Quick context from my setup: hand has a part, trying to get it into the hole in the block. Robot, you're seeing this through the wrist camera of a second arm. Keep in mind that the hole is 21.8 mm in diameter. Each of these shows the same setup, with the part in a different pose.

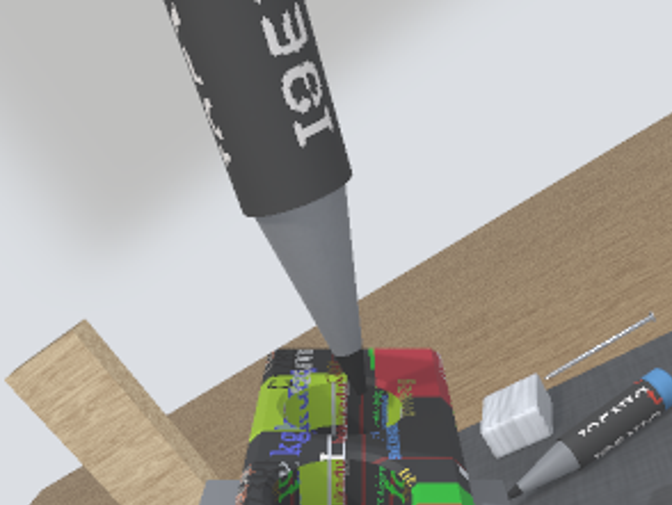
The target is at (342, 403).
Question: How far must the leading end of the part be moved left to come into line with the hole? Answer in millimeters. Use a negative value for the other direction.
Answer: 3.5

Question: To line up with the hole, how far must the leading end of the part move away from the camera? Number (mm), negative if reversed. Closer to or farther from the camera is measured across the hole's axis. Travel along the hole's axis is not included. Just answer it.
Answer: -3.4
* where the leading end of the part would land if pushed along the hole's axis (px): (361, 394)

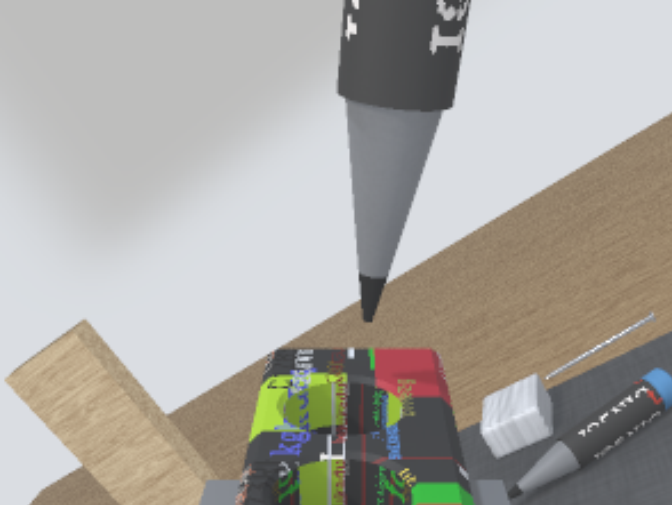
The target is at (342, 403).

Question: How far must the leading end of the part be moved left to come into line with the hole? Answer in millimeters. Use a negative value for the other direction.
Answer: 4.4

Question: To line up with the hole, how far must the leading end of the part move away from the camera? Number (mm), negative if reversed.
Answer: -12.0
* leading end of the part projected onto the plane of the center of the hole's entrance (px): (366, 374)

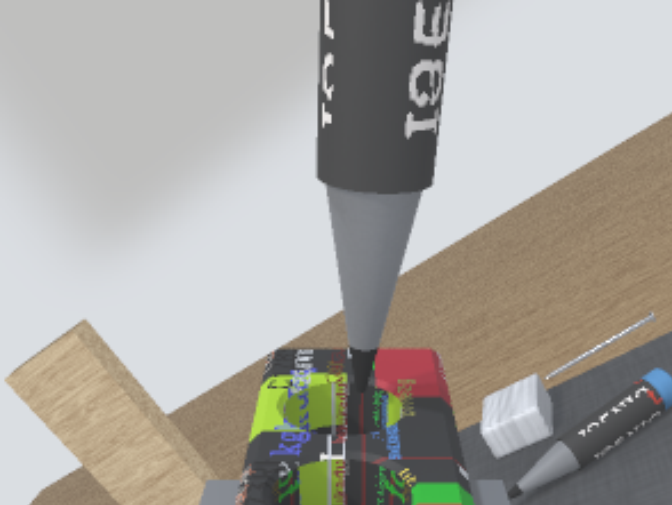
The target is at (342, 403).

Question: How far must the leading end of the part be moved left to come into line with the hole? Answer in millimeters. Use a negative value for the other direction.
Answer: 3.3

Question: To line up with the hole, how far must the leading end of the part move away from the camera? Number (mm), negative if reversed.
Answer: -3.7
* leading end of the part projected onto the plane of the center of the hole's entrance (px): (360, 393)

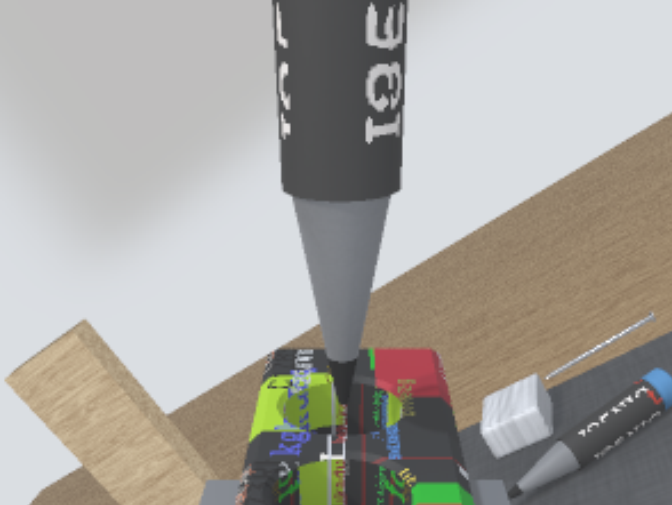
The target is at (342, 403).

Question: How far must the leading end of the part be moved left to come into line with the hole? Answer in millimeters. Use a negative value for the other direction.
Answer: 0.0

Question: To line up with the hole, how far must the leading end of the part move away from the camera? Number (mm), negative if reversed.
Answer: 0.0
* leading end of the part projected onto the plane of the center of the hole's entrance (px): (342, 403)

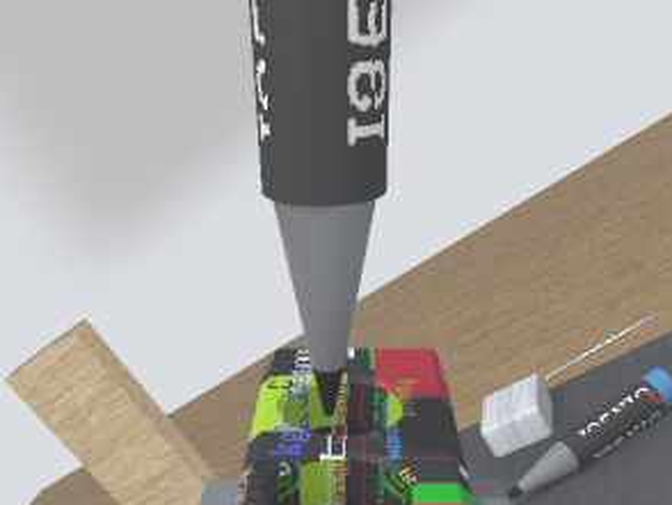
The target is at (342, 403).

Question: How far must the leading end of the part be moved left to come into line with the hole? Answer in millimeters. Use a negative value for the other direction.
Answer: -2.5

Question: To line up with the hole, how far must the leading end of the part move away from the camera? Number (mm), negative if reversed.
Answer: 5.8
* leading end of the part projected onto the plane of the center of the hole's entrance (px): (329, 418)

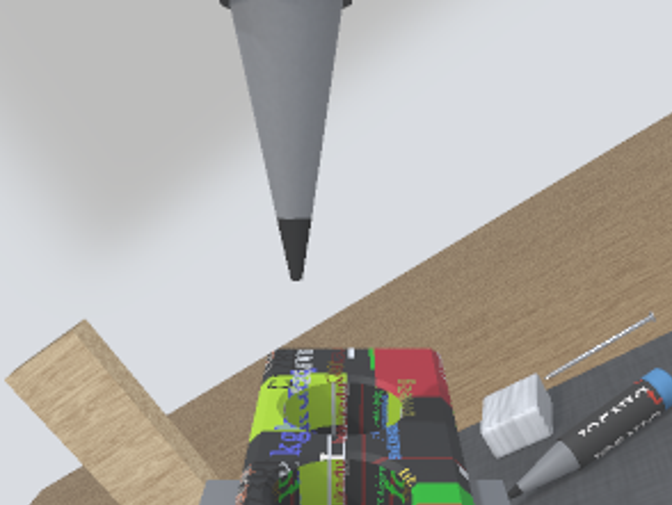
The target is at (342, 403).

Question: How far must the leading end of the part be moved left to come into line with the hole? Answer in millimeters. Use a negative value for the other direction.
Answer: -7.3

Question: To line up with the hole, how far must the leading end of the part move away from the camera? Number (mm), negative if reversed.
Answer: 3.8
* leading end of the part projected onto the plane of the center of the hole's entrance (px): (302, 413)

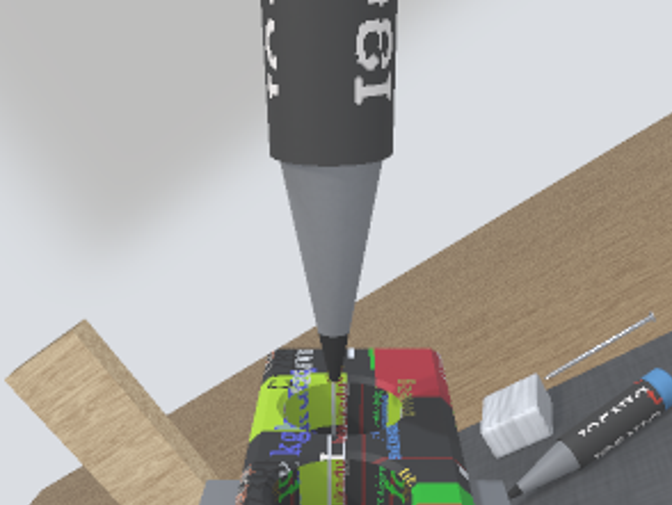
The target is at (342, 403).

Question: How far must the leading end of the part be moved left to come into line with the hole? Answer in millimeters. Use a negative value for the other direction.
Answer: -1.5

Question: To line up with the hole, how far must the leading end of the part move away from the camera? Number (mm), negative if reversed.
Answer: 0.8
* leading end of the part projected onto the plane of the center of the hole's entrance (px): (334, 405)

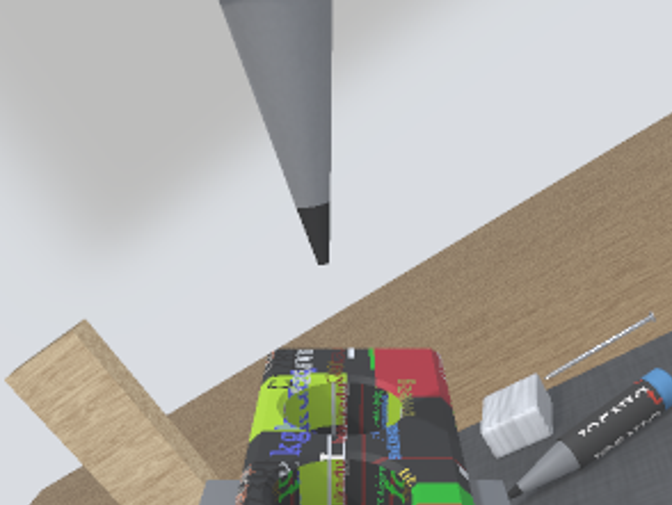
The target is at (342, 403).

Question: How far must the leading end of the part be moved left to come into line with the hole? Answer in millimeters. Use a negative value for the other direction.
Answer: -2.9

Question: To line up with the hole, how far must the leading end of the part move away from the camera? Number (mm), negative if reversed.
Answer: 1.5
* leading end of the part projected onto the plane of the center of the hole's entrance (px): (326, 407)
